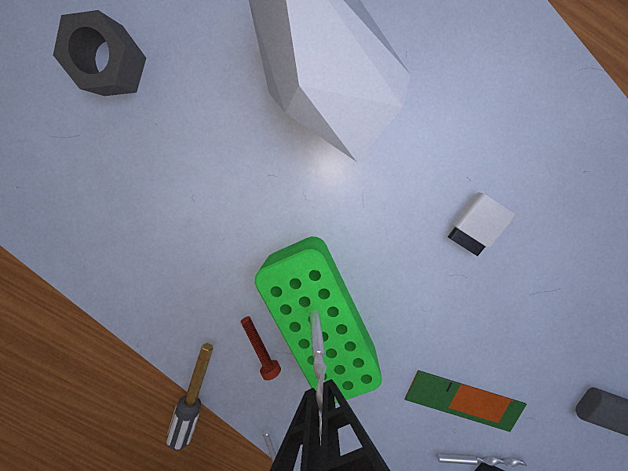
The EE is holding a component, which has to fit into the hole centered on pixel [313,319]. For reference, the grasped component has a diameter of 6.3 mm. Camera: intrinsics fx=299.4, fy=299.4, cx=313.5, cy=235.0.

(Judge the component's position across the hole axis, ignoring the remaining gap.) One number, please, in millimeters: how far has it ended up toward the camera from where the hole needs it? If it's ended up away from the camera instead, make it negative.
+9.8 mm

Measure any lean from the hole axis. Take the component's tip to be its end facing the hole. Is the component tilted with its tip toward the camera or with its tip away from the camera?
It's tilted 13.3° with its tip toward the camera.

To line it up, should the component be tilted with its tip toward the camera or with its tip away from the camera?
Tilt it 13.3° with its tip away from the camera.

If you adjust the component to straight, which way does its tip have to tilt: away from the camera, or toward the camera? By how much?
Away from the camera, 13.3 degrees

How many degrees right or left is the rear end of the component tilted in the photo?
8.9° right.

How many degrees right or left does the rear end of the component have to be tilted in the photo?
8.9° left.
